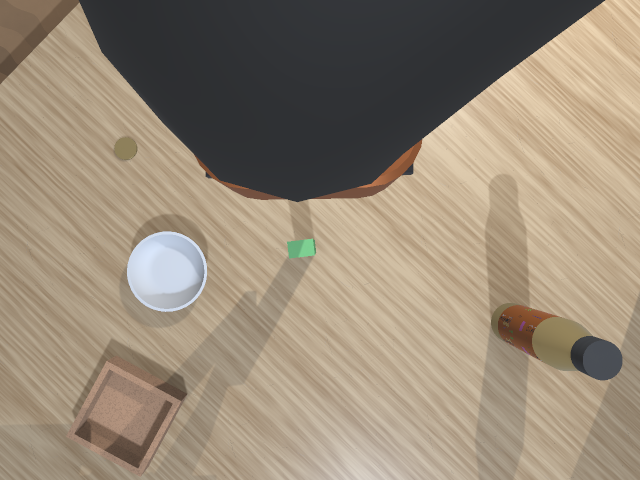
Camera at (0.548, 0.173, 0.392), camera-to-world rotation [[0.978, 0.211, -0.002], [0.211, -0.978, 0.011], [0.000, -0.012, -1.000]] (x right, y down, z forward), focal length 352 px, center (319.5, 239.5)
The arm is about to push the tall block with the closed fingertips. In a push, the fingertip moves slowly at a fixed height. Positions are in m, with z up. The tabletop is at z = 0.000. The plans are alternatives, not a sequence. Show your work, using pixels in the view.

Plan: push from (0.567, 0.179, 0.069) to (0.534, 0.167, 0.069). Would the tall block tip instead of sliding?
Center of mass: (303, 247)
Path: (341, 242) to (303, 248)
The push is 0.069 m up, and the edge of the base is 0.011 m past the center of mass.
Tipping takes table friction over about 0.2, and most tables have more.
Answer: Yes

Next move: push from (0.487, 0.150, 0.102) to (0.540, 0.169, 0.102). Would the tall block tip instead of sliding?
Center of mass: (303, 247)
Path: (241, 256) to (309, 247)
The push is 0.102 m up, and the edge of the base is 0.011 m past the center of mass.
Tipping takes table friction over about 0.1, and most tables have more.
Answer: Yes
